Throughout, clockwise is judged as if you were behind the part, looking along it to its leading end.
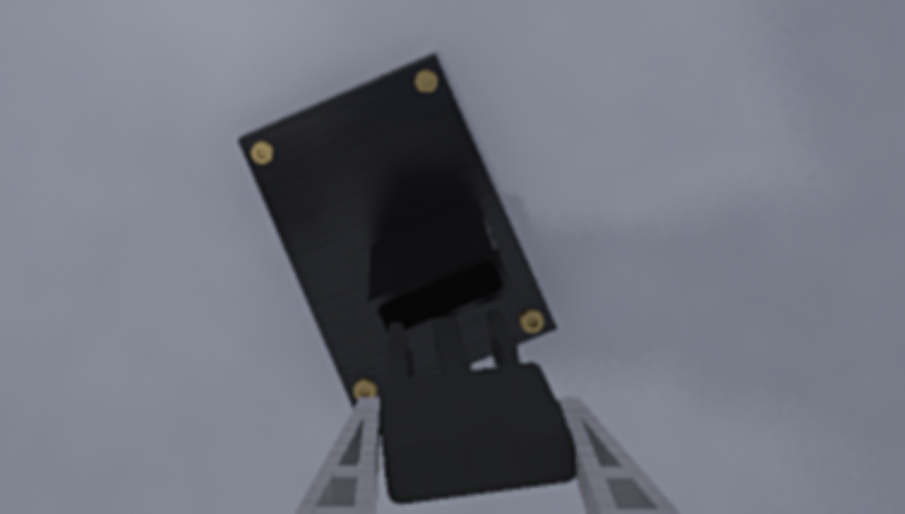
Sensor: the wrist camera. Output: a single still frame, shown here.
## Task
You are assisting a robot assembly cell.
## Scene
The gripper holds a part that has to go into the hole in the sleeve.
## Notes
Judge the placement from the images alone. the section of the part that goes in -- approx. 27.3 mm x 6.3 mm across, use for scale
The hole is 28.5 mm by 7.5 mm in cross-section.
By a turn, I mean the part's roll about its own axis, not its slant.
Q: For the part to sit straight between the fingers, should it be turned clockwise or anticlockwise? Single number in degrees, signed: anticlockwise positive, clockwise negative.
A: -5

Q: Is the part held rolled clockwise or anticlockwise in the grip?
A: Anticlockwise
